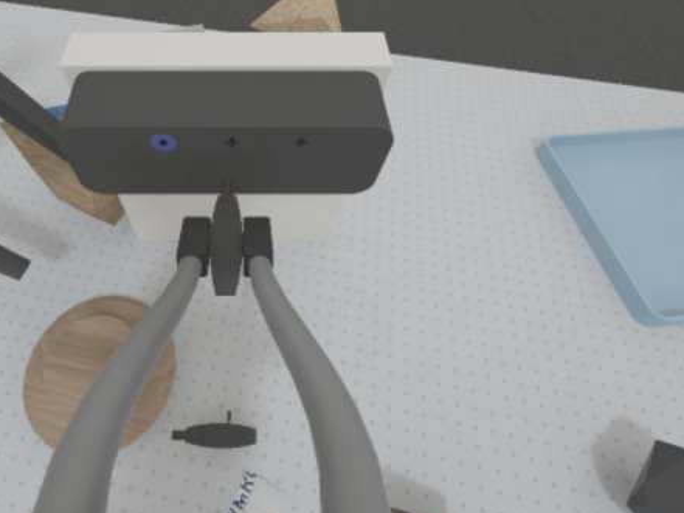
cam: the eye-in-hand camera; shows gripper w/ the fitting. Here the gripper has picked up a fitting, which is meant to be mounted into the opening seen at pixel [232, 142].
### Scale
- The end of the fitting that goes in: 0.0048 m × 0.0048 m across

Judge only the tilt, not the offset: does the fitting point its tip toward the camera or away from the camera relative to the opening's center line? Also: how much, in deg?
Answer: 0°
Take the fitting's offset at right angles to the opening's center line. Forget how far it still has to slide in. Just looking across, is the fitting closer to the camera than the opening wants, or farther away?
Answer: farther away
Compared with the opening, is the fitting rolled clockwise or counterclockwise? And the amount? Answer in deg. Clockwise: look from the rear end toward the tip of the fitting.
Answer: Unclear from this view: somewhere between 11° clockwise and 36° counterclockwise. A closer look or another angle would help.
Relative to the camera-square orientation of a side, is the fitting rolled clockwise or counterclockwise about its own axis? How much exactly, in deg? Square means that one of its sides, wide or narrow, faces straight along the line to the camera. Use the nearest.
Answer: Hard to tell from this view: somewhere between 3° clockwise and 44° counterclockwise. A closer look or another angle would help.
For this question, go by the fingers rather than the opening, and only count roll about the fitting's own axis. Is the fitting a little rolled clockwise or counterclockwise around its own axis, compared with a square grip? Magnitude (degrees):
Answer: Unclear from this view: probably between 28° clockwise and 19° counterclockwise. A closer look or another angle would help.
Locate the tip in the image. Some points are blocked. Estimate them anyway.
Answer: (227, 181)
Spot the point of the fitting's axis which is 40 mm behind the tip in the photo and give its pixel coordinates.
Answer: (225, 275)
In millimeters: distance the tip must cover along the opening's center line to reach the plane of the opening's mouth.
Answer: 9.1 mm
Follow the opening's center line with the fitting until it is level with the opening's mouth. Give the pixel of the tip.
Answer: (228, 163)
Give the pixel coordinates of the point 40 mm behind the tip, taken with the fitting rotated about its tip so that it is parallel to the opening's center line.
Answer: (225, 275)
